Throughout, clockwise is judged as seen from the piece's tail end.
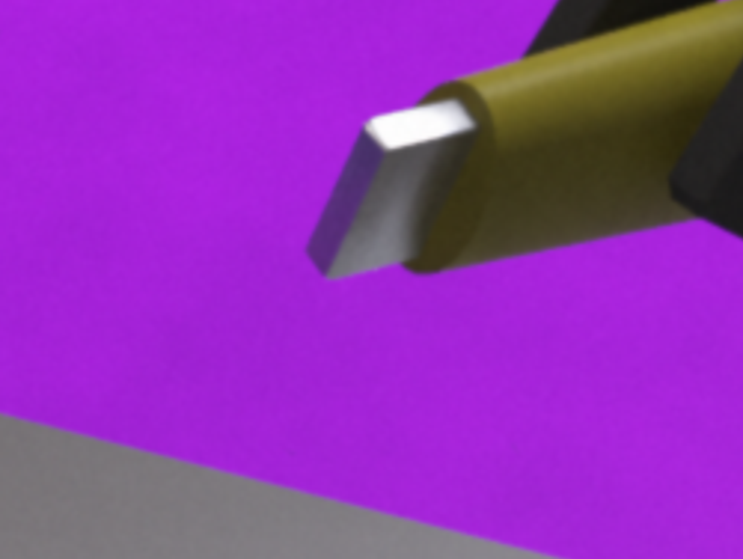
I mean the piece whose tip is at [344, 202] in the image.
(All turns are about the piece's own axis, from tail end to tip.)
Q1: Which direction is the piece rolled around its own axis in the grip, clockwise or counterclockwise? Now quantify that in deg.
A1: Counterclockwise, 16°
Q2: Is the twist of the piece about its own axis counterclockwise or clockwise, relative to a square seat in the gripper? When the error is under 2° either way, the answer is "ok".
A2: Counterclockwise
